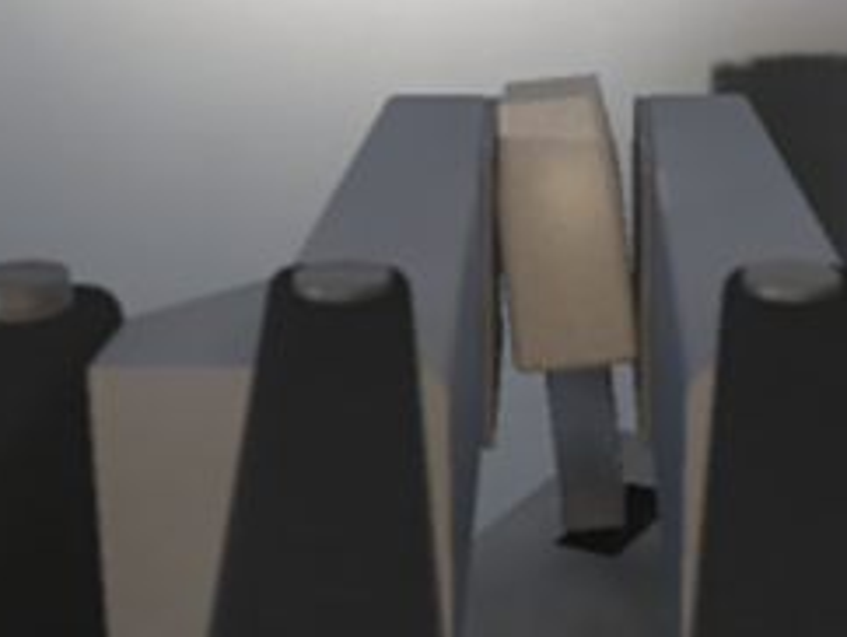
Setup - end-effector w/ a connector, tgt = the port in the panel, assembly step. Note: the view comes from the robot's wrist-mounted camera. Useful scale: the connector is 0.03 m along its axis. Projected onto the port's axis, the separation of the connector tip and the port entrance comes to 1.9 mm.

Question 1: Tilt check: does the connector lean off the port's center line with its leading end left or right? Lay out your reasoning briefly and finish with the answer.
Leading end at (594, 502)
30 mm back along its center line: (550, 89)
If it were straight, that would be at (599, 93)
The difference has a component of 50.0 px left
At about 14.59 px/mm, that's 50.0 / 14.59 = 3.4 mm
Its rear end leans asin(3.4 / 30) = 7° that way, so its leading end points right
Answer: right

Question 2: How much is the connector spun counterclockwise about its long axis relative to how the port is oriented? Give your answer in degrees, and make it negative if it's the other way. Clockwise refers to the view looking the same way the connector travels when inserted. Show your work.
Across its leading end, its midline runs from (562, 505) to (625, 498)
Matched to the port, that would run from (566, 500) to (622, 503)
So it's rolled about 27° counterclockwise
Answer: 27

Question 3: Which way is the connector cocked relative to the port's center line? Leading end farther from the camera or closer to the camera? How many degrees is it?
closer, 5 degrees

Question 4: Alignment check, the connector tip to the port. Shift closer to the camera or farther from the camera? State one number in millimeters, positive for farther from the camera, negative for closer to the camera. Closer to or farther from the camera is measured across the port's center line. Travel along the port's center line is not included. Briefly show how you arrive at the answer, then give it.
Leading end at (594, 502), port at (621, 518)
Gap along the axis ≈ 1.9 mm
Pushed straight in, it lands at (593, 526)
Its miss has a component of 8.5 px closer to the camera
Scale that way ≈ 5.8 px/mm
Offset = 8.5 / 5.8 = 1.5 mm
Answer: 1.5
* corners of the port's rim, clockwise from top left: (552, 543), (627, 481), (686, 494), (614, 558)
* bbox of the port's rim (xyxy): [552, 481, 686, 558]
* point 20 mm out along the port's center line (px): (625, 255)
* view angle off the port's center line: 66 degrees
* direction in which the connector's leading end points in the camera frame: [0.10, 0.98, 0.18]
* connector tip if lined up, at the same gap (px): (621, 494)
